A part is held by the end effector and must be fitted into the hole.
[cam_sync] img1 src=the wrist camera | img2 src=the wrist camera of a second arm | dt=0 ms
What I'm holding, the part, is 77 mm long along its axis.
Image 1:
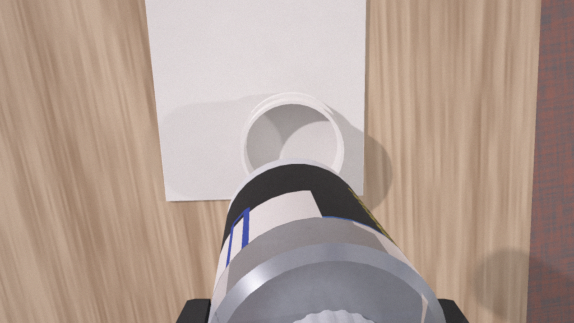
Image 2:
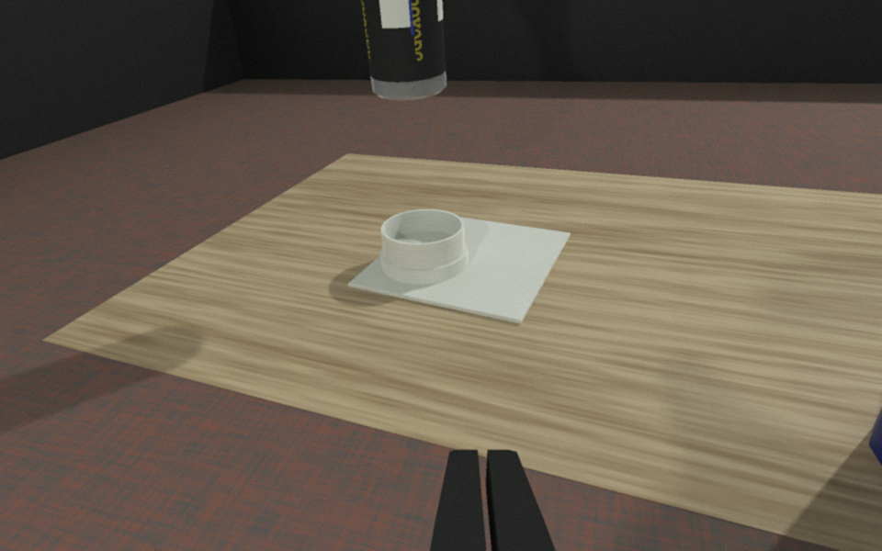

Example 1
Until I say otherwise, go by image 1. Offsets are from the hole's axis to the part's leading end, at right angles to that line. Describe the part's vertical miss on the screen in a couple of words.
Too far down
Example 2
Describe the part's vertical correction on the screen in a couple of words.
Move it up
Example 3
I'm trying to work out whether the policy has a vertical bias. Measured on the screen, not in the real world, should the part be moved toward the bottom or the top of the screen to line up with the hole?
Top
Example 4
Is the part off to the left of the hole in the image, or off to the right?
It's off to the left.
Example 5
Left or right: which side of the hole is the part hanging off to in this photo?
left
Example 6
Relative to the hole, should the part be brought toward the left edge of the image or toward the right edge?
It should be brought toward the right edge.
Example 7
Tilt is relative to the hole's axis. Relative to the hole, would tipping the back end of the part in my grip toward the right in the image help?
No
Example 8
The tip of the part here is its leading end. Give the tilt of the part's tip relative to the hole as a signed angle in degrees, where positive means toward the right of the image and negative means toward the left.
-4°
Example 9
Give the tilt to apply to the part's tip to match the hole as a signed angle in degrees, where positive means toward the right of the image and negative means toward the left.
+4°
